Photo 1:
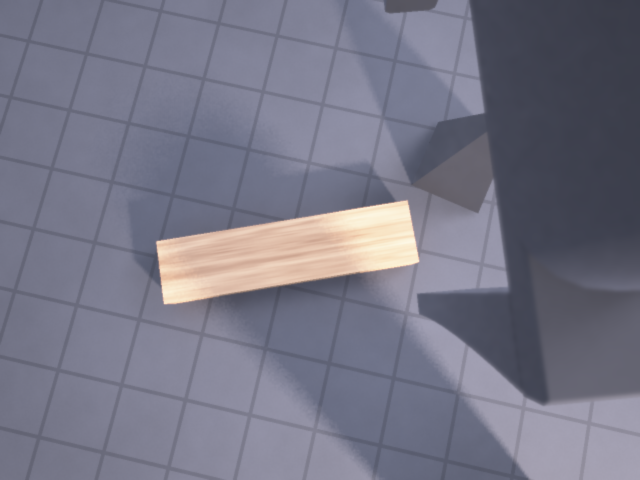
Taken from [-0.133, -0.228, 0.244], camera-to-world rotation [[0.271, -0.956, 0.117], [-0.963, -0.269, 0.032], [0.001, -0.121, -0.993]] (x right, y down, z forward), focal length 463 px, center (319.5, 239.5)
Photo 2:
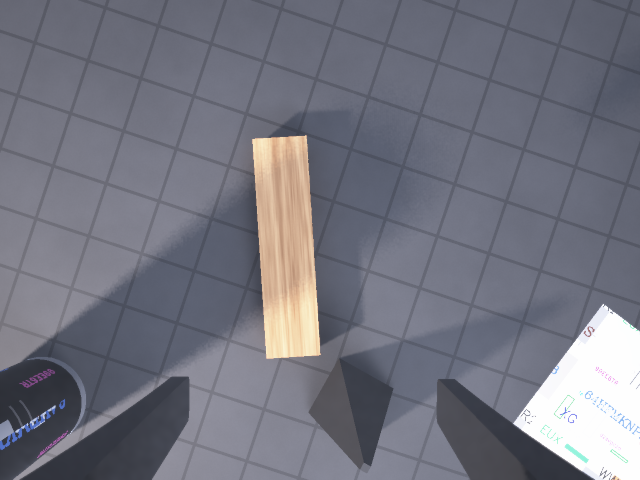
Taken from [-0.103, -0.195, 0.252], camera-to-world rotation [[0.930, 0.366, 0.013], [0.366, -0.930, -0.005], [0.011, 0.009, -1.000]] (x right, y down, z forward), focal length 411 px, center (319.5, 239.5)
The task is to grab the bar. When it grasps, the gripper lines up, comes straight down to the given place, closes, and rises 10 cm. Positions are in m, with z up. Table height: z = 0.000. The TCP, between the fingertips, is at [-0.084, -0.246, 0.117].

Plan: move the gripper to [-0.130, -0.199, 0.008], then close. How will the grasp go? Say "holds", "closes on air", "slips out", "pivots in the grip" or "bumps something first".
holds

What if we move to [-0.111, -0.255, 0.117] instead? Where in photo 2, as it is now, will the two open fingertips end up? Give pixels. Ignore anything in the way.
[101, 394] and [349, 396]

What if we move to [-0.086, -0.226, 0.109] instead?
[209, 334] and [443, 337]

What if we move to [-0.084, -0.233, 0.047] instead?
[241, 319] and [405, 321]
